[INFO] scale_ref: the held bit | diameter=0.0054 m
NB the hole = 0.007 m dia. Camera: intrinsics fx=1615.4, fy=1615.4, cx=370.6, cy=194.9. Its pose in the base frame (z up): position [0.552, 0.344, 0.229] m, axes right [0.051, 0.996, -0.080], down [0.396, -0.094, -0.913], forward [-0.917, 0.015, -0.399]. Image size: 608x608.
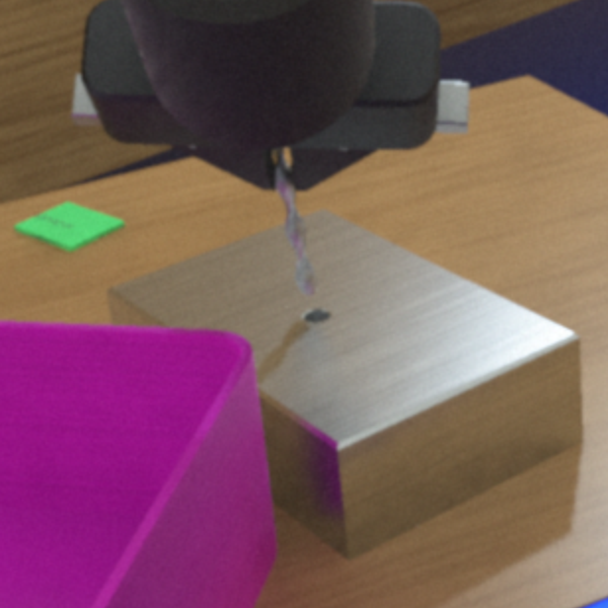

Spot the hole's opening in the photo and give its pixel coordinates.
x=316, y=315

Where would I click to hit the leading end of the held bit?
x=308, y=292

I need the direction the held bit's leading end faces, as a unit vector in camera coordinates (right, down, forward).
[0.18, 0.93, 0.32]

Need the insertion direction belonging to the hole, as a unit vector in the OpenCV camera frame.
[0.08, 0.91, 0.40]

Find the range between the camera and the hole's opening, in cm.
42.6 cm

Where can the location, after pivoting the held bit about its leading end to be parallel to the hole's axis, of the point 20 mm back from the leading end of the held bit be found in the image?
x=301, y=223

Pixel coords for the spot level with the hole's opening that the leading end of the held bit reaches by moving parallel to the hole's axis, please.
x=310, y=311

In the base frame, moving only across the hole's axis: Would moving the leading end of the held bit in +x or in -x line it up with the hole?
+x

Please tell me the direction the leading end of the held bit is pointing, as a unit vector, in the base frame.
[0.08, 0.10, -0.99]

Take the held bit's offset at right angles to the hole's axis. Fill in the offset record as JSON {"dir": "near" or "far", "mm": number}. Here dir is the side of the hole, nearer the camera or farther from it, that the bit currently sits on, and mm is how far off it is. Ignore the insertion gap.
{"dir": "far", "mm": 3}

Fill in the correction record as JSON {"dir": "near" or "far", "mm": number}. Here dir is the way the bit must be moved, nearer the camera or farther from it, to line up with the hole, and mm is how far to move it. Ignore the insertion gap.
{"dir": "near", "mm": 3}

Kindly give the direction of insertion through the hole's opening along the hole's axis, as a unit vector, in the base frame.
[0.00, 0.00, -1.00]

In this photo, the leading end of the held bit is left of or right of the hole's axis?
left

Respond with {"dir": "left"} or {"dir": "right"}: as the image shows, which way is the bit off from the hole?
{"dir": "left"}
